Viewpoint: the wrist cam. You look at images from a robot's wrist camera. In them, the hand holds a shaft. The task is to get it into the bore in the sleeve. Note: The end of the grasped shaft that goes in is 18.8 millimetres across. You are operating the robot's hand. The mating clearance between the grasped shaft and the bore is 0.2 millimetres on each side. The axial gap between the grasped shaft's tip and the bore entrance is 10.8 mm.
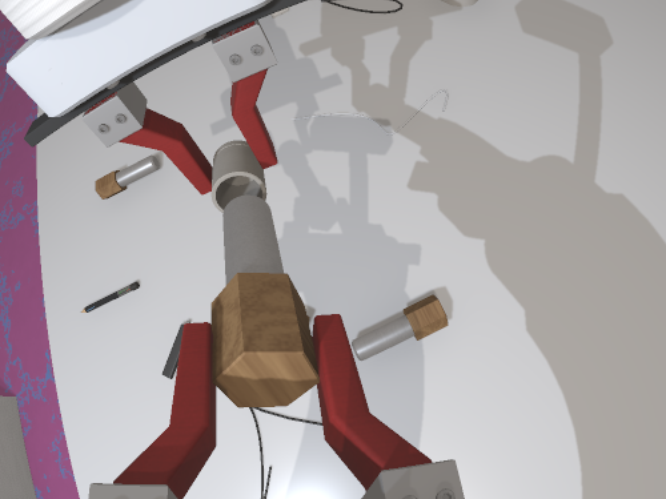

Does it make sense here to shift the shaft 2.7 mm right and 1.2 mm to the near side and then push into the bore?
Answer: No. That move goes the wrong way. Tilt the shaft's rear end 3.2° to the far side, pivoting on its tip. Move the shaft 2.7 mm left and 1.2 mm to the near side. Then guide it straight in.
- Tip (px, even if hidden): [246, 213]
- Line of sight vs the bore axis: 33.5°
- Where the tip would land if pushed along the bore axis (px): [245, 197]
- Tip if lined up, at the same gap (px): [239, 211]
